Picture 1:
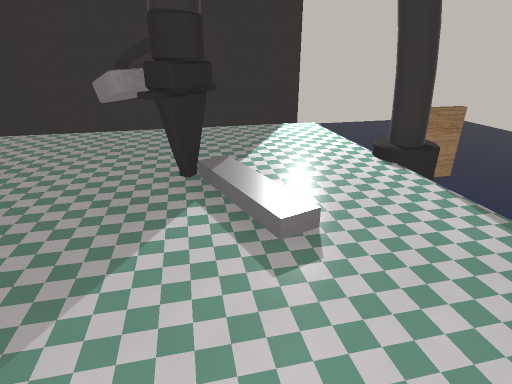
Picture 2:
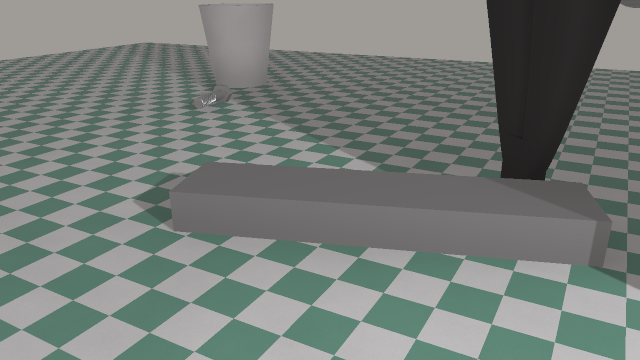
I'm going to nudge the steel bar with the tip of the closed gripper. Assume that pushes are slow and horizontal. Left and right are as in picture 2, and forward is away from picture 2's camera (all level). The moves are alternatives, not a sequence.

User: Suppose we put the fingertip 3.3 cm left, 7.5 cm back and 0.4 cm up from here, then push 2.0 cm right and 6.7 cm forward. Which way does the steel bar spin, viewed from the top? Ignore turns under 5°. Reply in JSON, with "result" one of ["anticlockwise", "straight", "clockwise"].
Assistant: {"result": "anticlockwise"}

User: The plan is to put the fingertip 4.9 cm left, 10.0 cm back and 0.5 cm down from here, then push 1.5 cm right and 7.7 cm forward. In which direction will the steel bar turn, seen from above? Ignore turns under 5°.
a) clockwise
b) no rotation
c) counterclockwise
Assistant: c

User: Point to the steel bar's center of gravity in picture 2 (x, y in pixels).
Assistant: (377, 207)
